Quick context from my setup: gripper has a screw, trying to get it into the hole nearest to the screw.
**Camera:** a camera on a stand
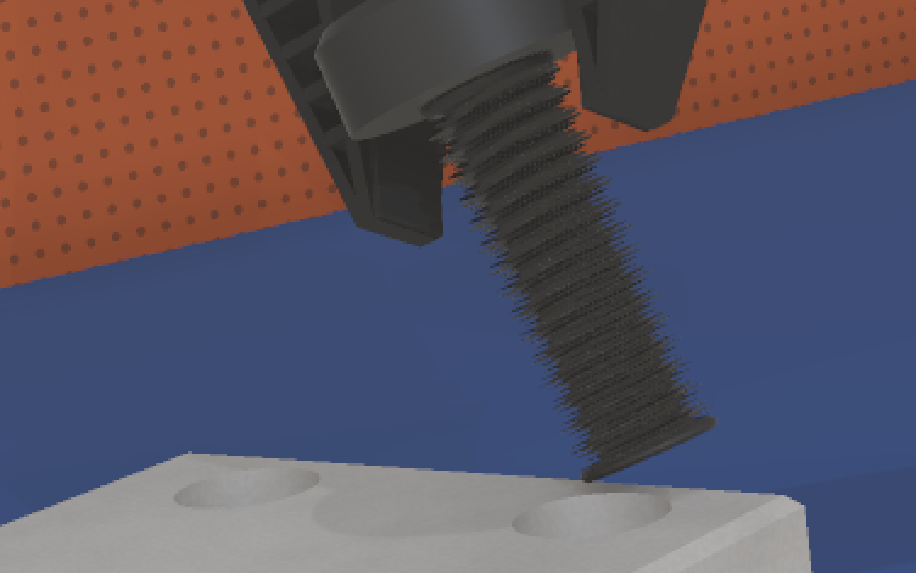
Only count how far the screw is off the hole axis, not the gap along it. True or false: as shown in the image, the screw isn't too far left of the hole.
True

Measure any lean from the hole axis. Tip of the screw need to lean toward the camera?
No

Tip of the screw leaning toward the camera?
Yes

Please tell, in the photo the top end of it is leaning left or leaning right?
left

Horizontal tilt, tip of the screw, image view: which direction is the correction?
Left

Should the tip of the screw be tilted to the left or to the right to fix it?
The tip should be tilted to the left.

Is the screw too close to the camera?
No.

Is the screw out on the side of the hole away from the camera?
Yes
